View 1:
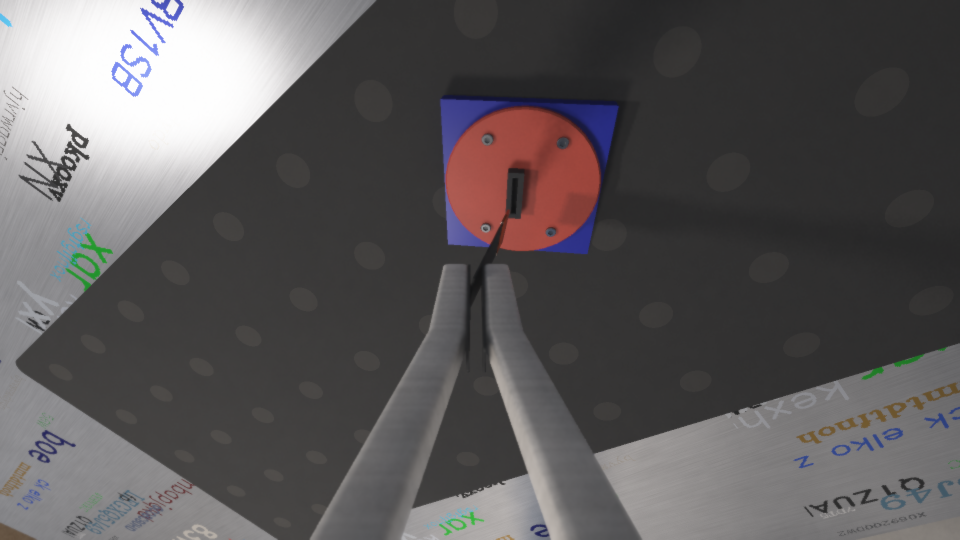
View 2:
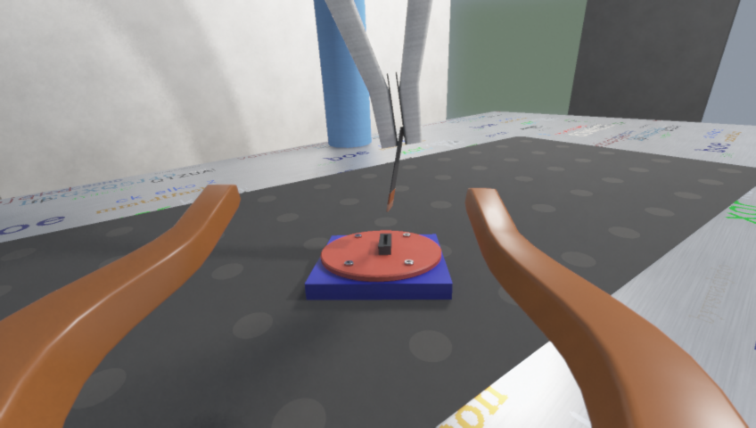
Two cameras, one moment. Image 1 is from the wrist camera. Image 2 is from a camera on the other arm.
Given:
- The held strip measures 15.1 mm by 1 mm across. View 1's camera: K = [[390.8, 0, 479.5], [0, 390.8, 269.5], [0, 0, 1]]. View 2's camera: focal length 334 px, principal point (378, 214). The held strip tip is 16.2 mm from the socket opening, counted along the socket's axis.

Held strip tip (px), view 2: (389, 208)
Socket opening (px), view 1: (514, 196)
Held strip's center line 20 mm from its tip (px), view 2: (395, 172)
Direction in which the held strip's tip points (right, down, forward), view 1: [0.29, -0.58, 0.76]
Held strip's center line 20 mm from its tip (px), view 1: (491, 253)
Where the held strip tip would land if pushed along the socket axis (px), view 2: (390, 236)

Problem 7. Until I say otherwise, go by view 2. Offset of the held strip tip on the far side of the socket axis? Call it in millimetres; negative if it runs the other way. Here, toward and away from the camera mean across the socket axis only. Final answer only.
4.6

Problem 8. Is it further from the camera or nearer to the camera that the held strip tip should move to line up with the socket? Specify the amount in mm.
4.6 mm nearer

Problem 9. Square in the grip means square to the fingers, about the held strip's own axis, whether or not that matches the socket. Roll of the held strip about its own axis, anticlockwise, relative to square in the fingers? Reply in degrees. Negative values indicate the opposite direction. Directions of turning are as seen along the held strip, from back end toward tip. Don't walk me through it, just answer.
-9
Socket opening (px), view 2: (385, 239)
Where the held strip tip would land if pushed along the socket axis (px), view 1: (507, 206)

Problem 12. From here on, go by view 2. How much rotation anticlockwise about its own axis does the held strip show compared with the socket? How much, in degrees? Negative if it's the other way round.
-9
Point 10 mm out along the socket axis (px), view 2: (384, 222)

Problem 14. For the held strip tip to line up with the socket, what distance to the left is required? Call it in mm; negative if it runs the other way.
2.8

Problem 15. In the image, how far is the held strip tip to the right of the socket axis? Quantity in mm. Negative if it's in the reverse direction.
2.8
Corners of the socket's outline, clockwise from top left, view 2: (383, 234), (387, 234), (386, 244), (382, 244)

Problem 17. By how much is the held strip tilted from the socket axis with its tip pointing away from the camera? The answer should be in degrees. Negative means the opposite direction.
0
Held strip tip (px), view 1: (505, 226)

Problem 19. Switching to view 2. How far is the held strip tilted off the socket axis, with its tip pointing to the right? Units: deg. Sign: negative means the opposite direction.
-10

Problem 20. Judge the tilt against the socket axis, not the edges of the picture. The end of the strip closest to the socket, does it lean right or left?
It leans left.
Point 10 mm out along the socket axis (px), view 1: (513, 208)
